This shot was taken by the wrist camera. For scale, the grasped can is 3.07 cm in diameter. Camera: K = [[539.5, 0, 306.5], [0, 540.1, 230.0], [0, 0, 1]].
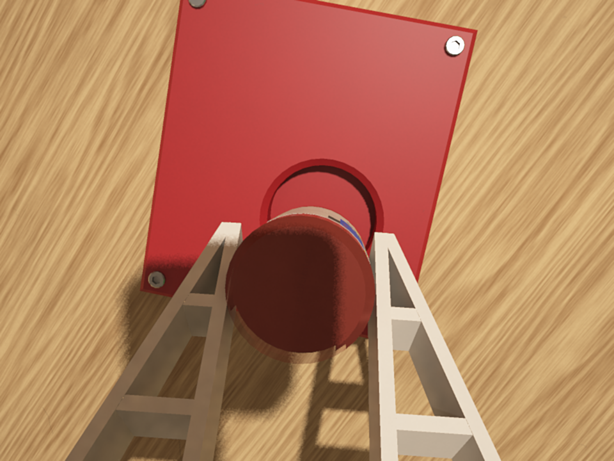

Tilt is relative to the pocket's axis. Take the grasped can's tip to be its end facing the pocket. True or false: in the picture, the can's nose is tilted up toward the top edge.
False
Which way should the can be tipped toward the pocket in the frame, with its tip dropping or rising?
rising
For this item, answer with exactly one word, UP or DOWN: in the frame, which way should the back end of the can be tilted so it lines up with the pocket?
DOWN
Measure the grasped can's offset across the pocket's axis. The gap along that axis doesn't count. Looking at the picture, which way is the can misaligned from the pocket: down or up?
Down
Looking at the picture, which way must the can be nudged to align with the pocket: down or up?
Up
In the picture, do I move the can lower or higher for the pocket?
Move it higher in the picture.
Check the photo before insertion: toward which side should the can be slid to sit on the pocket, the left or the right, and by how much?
The right, 2 mm
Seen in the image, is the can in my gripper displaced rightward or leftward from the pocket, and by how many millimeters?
Leftward, 2 mm
